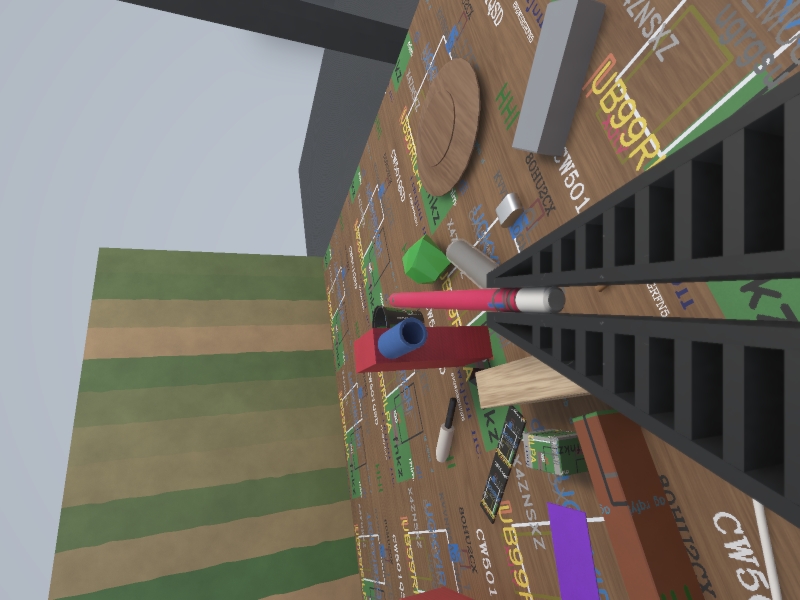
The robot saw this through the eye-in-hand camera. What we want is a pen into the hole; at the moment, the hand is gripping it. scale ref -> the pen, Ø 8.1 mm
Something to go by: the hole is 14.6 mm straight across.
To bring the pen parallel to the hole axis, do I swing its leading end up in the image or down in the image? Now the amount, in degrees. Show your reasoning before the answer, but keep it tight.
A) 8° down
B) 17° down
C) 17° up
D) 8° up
Leading end at [386, 299]
50 mm back along its center line: [419, 299]
If it were straight, that would be at [420, 271]
The difference has a component of 27.0 px down in the image
At about 1.88 px/mm, that's 27.0 / 1.88 = 14.4 mm
Its rear end leans asin(14.4 / 50) = 17° that way, so its leading end points up in the image
Final answer: B
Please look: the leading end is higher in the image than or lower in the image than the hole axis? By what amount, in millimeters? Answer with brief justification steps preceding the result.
Leading end at [386, 299], hole at [413, 332]
Gap along the axis ≈ 9.3 mm
Pushed straight in, it lands at [381, 304]
Its miss has a component of 25.0 px up in the image
Scale that way ≈ 1.53 px/mm
Offset = 25.0 / 1.53 = 16.3 mm
Final answer: 16.3 mm higher
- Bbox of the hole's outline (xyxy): [402, 321, 423, 344]
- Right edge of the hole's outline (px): [423, 333]
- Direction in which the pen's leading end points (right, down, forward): [-0.36, 0.00, 0.93]
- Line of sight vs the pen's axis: 19°
